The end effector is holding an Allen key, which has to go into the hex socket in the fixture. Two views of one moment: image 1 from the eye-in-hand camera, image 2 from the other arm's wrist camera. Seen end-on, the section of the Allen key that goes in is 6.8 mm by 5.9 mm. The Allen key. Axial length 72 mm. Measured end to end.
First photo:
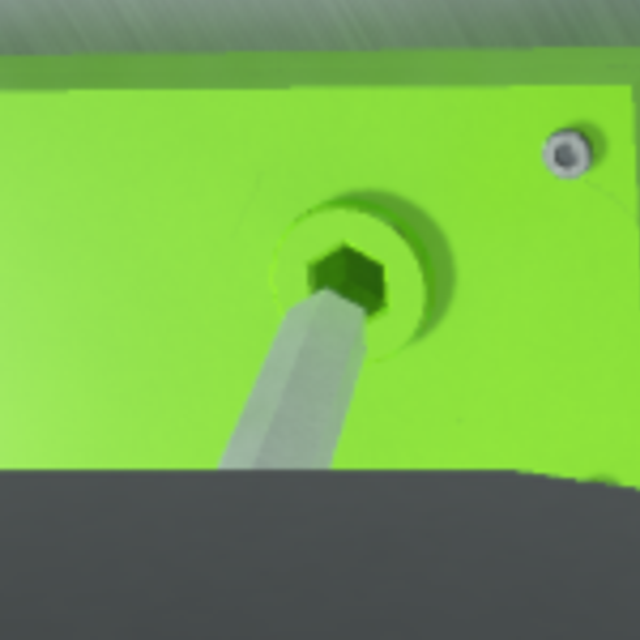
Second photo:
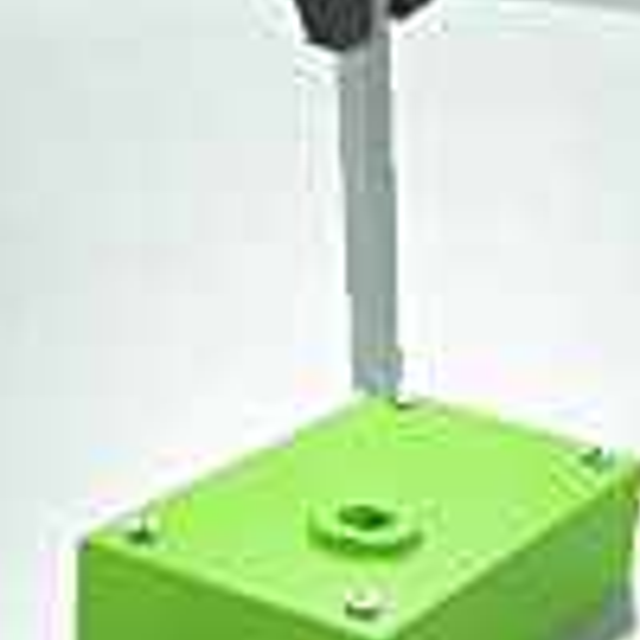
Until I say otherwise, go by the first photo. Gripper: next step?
Swing the Allen key's rear end 13.0° left, pivoting on its tip. Turn it 3.3° counterclockwise, as seen from its rear end. Move the Allen key 5.1 mm left and 2.9 mm down in the image. Then guide it straight in.
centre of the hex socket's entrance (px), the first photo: (348, 286)
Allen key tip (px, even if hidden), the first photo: (327, 329)
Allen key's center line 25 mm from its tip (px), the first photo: (282, 448)
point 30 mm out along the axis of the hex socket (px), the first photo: (212, 407)
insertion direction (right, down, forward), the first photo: [0.23, -0.36, 0.90]
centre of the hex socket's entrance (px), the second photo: (366, 518)
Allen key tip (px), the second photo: (377, 387)
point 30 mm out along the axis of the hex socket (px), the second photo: (387, 285)
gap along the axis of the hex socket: 19.2 mm
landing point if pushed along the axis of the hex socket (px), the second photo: (362, 536)
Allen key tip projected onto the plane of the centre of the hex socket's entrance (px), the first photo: (404, 258)

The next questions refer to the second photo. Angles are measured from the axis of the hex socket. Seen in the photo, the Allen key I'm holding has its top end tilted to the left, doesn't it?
Yes
